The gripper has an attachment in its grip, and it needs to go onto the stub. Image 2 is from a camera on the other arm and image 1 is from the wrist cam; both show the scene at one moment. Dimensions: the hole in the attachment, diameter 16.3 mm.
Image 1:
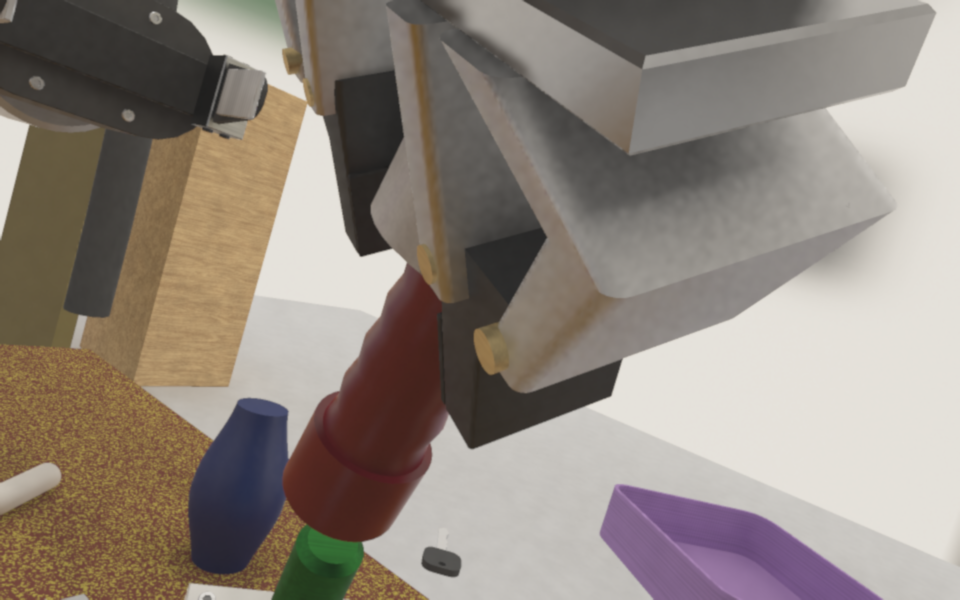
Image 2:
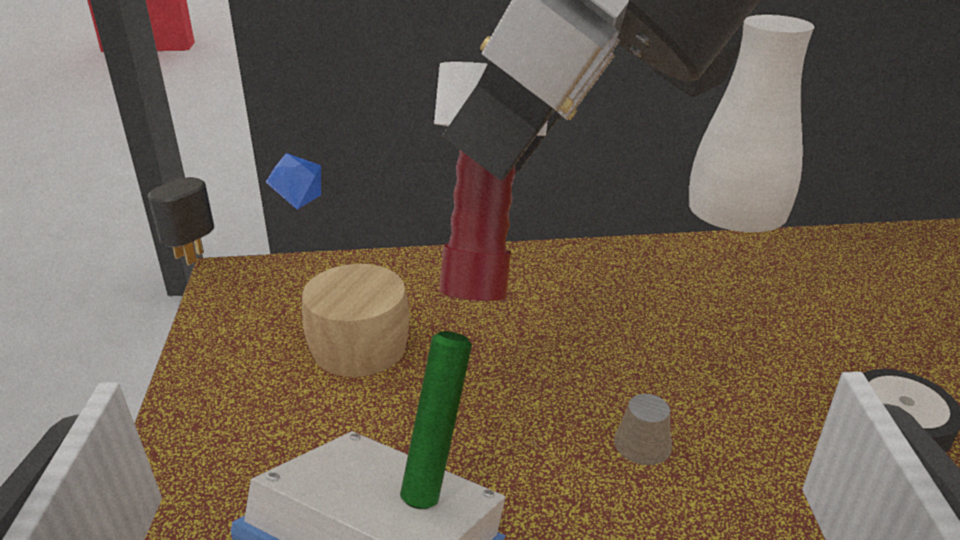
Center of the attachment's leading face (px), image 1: (341, 491)
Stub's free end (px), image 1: (333, 541)
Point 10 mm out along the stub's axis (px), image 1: (347, 510)
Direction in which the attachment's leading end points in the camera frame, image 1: [-0.47, 0.79, 0.40]
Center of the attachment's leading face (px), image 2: (472, 293)
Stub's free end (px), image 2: (453, 336)
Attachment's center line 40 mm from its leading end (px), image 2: (484, 182)
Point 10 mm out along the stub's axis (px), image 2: (458, 309)
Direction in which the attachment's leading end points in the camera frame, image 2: [-0.11, 0.98, 0.16]
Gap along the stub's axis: 17 mm
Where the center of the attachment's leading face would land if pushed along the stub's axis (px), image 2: (463, 338)
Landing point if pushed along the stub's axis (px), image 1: (317, 545)
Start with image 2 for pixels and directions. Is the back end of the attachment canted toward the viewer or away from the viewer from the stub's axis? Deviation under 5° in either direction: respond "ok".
ok
